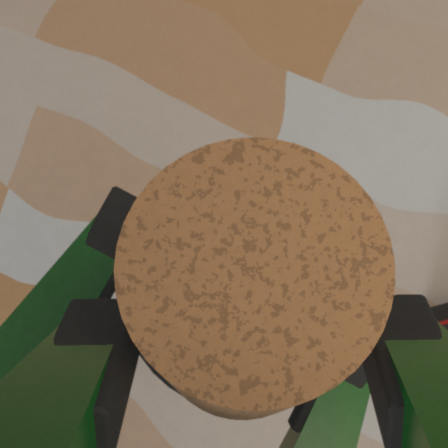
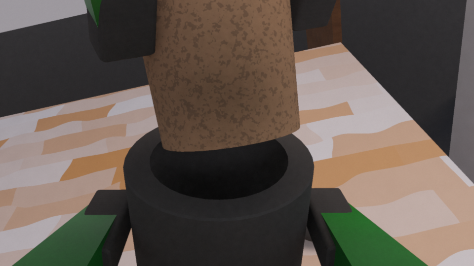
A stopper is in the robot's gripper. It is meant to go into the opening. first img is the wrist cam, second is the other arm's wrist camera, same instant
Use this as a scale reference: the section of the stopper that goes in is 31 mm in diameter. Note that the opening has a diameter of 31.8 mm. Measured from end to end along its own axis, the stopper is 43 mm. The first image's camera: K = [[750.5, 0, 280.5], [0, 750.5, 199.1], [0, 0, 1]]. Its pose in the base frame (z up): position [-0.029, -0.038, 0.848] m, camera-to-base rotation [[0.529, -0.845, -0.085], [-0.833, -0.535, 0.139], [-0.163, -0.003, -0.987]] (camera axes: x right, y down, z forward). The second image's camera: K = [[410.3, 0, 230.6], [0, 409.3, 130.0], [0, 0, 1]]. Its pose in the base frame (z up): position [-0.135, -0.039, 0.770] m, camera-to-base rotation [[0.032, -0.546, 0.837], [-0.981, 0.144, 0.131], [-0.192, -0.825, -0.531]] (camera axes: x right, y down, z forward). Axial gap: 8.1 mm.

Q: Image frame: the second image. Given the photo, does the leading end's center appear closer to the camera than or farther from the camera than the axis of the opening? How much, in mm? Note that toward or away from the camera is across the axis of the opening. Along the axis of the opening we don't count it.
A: closer, 4.3 mm
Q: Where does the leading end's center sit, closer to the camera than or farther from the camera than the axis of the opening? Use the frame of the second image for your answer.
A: closer
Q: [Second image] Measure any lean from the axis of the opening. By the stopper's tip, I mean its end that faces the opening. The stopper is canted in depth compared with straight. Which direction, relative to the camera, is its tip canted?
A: Toward the camera
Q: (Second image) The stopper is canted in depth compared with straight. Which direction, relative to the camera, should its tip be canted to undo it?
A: Away from the camera
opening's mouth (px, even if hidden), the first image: (242, 293)
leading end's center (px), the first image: (243, 331)
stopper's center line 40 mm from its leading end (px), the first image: (255, 272)
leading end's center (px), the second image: (231, 135)
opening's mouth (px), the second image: (219, 156)
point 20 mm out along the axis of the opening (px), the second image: (219, 75)
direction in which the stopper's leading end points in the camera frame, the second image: [0.15, 0.98, 0.14]
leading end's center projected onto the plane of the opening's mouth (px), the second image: (230, 166)
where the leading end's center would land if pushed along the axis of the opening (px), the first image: (243, 321)
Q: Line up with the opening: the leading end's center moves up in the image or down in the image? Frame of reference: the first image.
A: up
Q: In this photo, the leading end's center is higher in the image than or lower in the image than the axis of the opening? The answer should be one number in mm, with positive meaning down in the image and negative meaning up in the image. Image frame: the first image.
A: 5.0
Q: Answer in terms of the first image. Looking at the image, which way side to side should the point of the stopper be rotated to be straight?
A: Right
